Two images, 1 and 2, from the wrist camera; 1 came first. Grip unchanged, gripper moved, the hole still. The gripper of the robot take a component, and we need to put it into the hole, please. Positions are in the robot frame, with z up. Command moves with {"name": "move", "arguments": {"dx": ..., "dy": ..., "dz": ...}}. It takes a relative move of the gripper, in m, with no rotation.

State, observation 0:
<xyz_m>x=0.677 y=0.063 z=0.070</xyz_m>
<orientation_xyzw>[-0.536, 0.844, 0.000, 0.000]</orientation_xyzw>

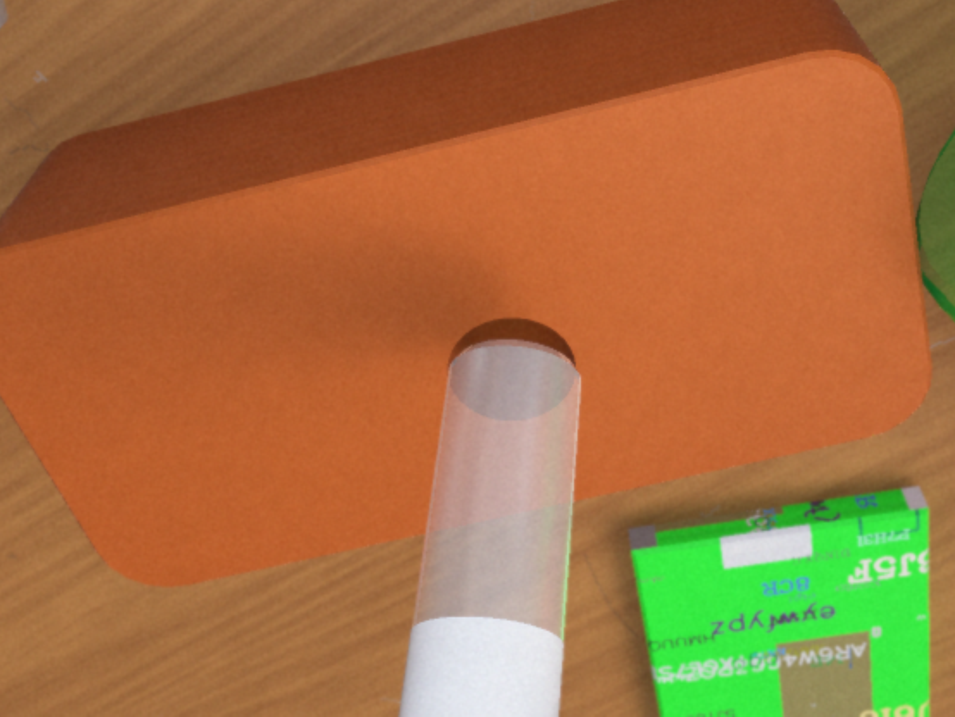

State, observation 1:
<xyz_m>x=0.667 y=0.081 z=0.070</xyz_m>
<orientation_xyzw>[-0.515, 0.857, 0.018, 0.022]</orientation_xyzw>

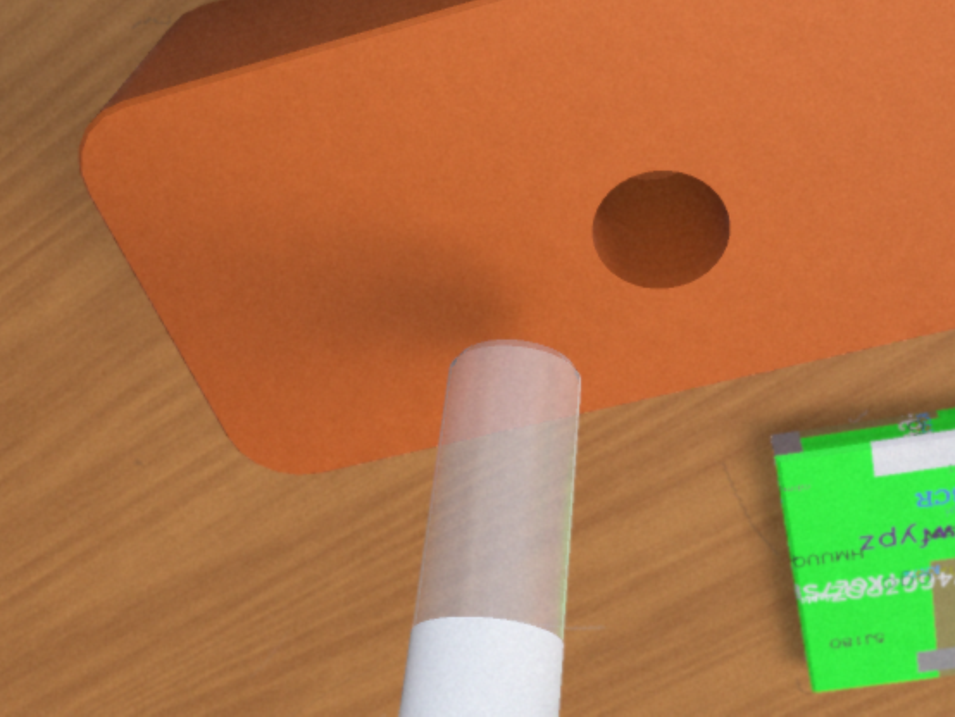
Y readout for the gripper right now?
0.081

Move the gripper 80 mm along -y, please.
{"name": "move", "arguments": {"dx": 0.000, "dy": -0.080, "dz": 0.000}}

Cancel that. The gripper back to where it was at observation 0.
{"name": "move", "arguments": {"dx": 0.010, "dy": -0.018, "dz": 0.000}}
